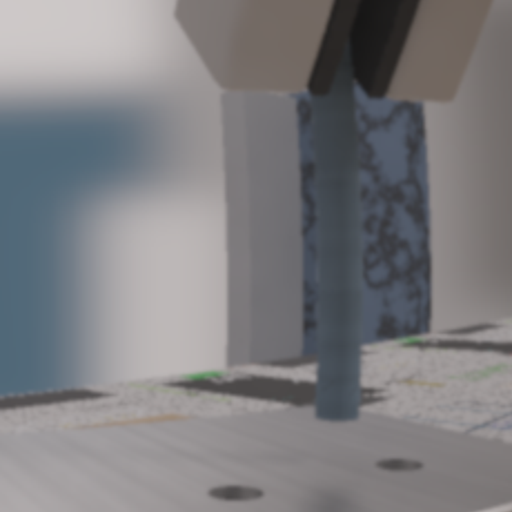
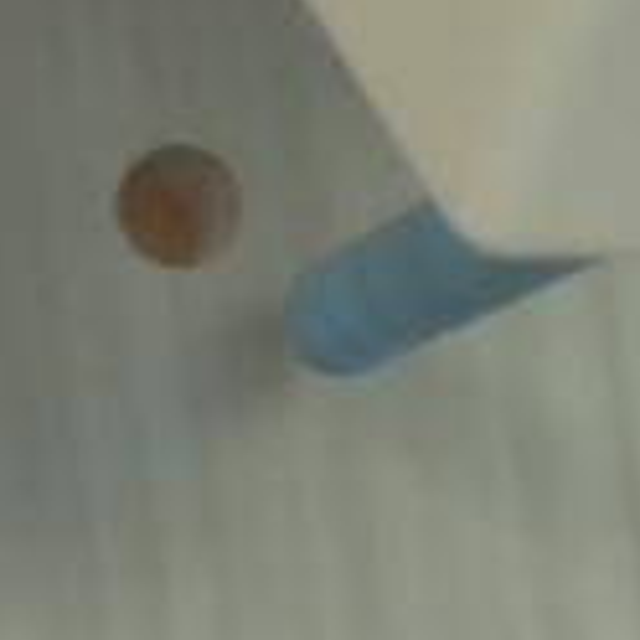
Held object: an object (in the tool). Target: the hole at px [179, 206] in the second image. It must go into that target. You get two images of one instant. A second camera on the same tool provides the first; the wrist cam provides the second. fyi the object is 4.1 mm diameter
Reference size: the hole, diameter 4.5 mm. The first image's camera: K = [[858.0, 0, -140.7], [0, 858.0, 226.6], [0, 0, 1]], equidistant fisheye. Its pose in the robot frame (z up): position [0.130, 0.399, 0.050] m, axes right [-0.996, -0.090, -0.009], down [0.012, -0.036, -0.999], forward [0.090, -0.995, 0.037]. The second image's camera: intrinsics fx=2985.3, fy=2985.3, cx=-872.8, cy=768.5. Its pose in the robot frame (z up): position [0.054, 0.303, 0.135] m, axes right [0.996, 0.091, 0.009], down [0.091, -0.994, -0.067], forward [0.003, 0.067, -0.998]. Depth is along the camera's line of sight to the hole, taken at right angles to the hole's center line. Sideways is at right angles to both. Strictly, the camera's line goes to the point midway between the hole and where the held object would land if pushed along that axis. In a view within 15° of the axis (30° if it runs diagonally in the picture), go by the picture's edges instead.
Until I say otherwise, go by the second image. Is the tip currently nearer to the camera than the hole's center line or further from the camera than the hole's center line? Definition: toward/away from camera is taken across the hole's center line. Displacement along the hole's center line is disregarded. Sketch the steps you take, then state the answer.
The second image: tip at [339, 317], hole at [179, 206]
The first image: tip at [337, 417], hole at [399, 464]
Let g be the gap along the axis, d the offset away from the second image's camera, and s the offset downward in the second image
s ≈ 6.2 mm
In the second image it looks 2.0 mm out along the axis: 0.41 g + 0.91 d - 0.06 s = 2.0
In the first image it looks 4.0 mm out along the axis: 0.97 g - 0.21 d + 0.09 s = 4.0
Solving: g = 3.7 mm, d = 0.9 mm
=> further

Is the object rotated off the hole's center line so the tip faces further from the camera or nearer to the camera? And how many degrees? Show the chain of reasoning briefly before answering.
Tip at [339, 317]
10 mm back along its center line: [474, 246]
If it were straight, that would be at [474, 246]
The difference has a component of 0.0 px nearer to the camera
At about 32.03 px/mm, that's 0.0 / 32.03 = 0.0 mm
Its tail end leans asin(0.0 / 10) = 0° that way
=> 0°

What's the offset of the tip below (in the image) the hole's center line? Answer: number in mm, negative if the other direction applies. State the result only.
6.2
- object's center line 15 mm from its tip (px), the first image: [339, 245]
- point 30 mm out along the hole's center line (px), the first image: [399, 110]
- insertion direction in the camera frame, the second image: [-0.01, 0.07, 1.00]
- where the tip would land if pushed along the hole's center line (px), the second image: [295, 340]
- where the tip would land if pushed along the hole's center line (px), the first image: [334, 458]

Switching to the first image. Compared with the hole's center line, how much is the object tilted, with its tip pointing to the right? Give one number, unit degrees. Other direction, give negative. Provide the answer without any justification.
0
